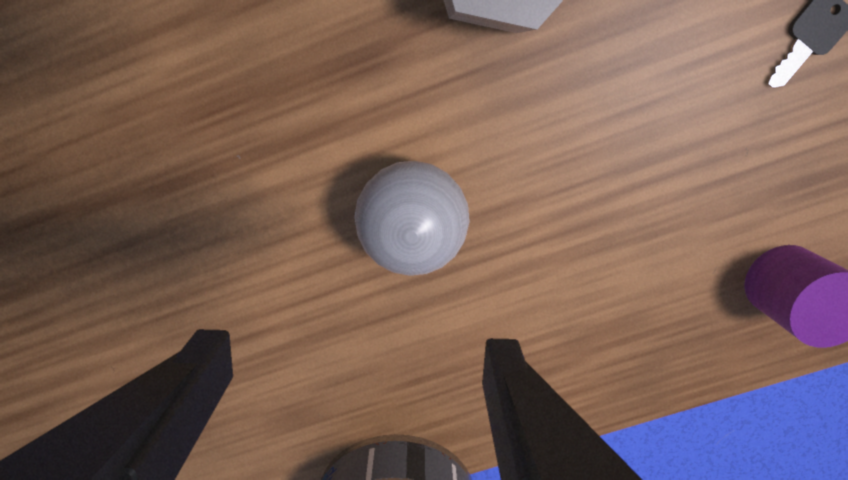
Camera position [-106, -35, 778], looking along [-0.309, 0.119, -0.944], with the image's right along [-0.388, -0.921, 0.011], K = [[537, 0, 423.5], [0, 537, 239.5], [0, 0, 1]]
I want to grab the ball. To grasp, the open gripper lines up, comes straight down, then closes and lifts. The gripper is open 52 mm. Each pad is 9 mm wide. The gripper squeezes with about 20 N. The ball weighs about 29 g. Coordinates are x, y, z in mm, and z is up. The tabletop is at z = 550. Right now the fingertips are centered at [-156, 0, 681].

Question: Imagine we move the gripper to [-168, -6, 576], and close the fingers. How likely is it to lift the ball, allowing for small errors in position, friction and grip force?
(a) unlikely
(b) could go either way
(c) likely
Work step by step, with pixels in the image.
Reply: Open fingertips: [345, 232] and [476, 237]
Their height above the table: 26 mm
Way in: clear.
The fingers overlap it by 19 mm from their tips.
Width at the pads: 43 mm
Once gripped, the pads press on it about 15° from head-on.
Weight: about 29 g
Center of mass: [412, 218], 6 mm horizontally from the middle of where it's gripped
The pads can hold that.
Answer: c

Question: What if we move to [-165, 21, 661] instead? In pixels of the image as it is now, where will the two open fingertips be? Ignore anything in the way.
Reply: [203, 371] and [410, 377]

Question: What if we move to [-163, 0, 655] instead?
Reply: [279, 323] and [481, 329]

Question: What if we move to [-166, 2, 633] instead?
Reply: [293, 298] and [468, 303]

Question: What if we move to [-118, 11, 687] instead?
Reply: [59, 222] and [354, 232]

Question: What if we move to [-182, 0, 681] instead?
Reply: [291, 449] and [525, 455]
